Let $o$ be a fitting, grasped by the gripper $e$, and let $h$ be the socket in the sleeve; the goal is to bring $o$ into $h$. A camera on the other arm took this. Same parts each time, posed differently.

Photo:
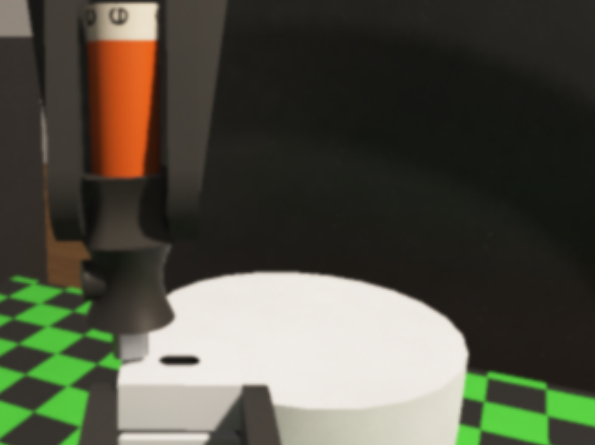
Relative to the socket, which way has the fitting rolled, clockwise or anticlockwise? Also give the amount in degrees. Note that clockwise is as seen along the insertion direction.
Anticlockwise, 14 degrees
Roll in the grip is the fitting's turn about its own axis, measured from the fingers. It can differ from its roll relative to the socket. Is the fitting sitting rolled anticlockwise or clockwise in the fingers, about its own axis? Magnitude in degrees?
Anticlockwise, 14 degrees
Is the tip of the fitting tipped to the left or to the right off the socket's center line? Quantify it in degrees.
Right, 1 degree
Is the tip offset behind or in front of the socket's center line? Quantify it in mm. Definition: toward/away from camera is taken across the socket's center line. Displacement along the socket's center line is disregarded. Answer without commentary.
0 mm
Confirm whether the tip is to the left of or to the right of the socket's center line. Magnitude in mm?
Left, 8 mm
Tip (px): (131, 355)
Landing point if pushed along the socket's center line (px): (131, 361)
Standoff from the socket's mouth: 1 mm

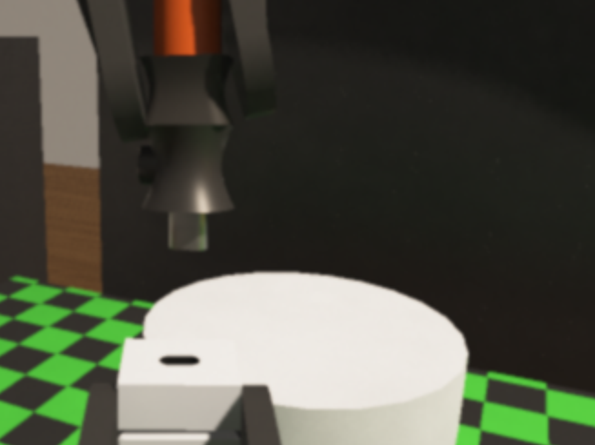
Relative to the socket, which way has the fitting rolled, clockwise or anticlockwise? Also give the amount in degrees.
Clockwise, 12 degrees
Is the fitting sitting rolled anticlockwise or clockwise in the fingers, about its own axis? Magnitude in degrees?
Clockwise, 11 degrees
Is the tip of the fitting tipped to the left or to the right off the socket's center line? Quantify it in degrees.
0 degrees
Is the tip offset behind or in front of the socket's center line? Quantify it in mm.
Behind, 2 mm
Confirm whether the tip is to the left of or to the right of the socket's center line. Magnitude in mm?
Right, 1 mm
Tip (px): (187, 248)
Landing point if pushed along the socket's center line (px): (187, 355)
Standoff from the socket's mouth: 20 mm

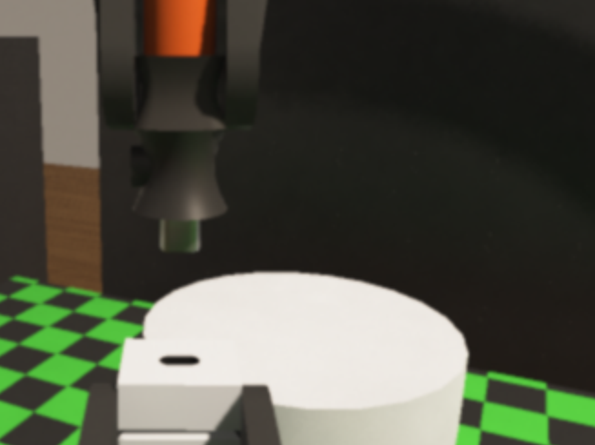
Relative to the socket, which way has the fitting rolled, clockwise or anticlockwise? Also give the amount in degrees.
0 degrees
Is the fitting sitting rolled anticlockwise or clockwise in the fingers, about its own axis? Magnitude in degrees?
0 degrees
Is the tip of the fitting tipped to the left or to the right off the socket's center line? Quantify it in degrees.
0 degrees
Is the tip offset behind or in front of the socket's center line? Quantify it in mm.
0 mm
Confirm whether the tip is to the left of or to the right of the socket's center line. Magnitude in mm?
0 mm
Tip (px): (179, 248)
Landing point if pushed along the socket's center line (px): (179, 360)
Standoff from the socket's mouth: 20 mm

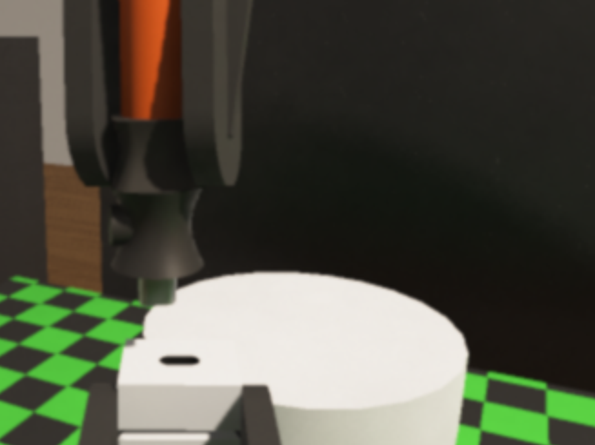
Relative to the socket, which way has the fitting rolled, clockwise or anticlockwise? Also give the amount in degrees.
Anticlockwise, 11 degrees
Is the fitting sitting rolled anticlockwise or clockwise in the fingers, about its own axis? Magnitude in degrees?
Anticlockwise, 25 degrees
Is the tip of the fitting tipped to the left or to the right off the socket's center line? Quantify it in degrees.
0 degrees
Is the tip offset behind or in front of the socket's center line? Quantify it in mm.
Behind, 1 mm
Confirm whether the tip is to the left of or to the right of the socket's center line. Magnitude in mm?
Left, 4 mm
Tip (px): (157, 302)
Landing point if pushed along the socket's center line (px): (157, 358)
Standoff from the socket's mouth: 10 mm

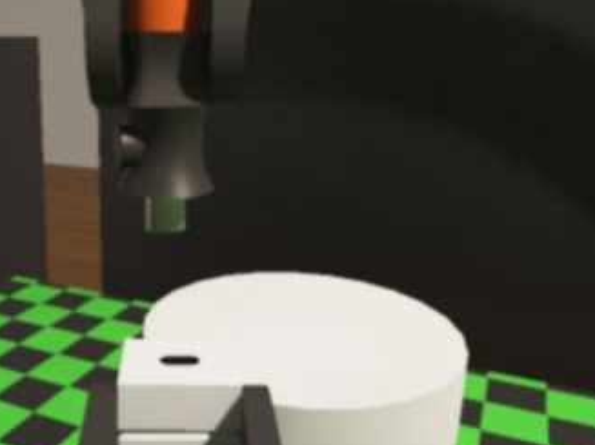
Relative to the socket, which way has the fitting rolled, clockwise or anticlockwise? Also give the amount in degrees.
Anticlockwise, 17 degrees
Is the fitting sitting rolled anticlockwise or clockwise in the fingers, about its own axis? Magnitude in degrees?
Anticlockwise, 17 degrees
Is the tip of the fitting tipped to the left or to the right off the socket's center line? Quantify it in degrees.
0 degrees
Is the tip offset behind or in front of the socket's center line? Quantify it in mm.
In front, 1 mm
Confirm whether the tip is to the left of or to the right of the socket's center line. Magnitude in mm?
Left, 2 mm
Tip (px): (165, 229)
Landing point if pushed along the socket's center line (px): (166, 363)
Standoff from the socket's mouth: 24 mm

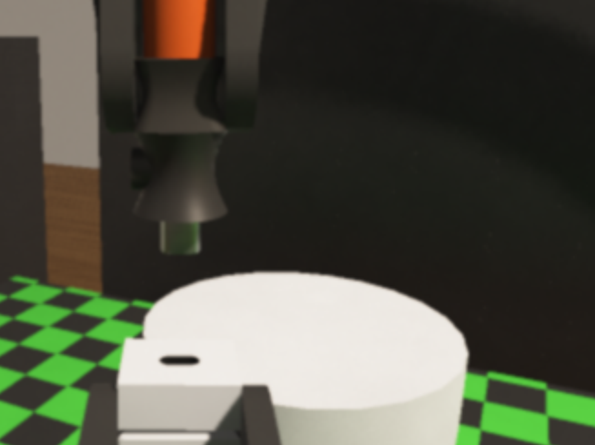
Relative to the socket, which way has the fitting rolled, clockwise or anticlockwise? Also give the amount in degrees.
0 degrees
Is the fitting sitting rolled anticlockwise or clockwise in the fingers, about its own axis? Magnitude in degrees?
0 degrees
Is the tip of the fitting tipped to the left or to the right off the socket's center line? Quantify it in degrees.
0 degrees
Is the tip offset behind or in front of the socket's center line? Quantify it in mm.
0 mm
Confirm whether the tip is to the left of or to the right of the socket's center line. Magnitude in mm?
0 mm
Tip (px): (180, 251)
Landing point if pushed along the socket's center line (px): (180, 359)
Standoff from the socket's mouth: 20 mm

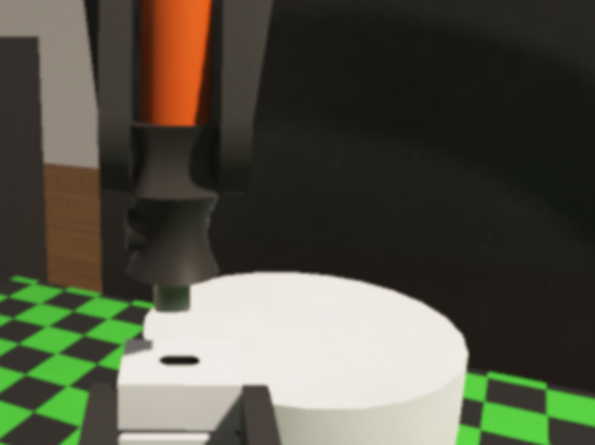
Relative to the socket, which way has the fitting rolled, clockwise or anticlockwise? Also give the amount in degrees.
Anticlockwise, 7 degrees
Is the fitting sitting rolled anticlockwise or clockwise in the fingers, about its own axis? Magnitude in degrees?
Anticlockwise, 7 degrees
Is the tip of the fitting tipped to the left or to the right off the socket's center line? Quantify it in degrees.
Left, 1 degree
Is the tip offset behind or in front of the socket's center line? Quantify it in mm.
0 mm
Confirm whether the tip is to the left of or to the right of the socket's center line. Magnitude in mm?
Left, 1 mm
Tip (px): (172, 309)
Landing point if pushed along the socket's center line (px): (172, 360)
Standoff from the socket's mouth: 9 mm

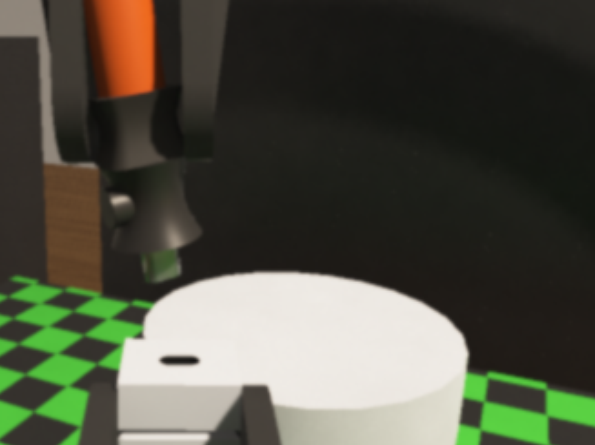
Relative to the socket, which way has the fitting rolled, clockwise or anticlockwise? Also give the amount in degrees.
Anticlockwise, 27 degrees
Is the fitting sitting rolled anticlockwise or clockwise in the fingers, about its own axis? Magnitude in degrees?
Anticlockwise, 27 degrees
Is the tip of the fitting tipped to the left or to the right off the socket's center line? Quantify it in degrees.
Right, 9 degrees
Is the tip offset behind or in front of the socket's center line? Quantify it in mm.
Behind, 2 mm
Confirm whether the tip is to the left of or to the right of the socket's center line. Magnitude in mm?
Left, 3 mm
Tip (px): (163, 276)
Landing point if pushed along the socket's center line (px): (163, 354)
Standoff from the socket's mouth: 15 mm
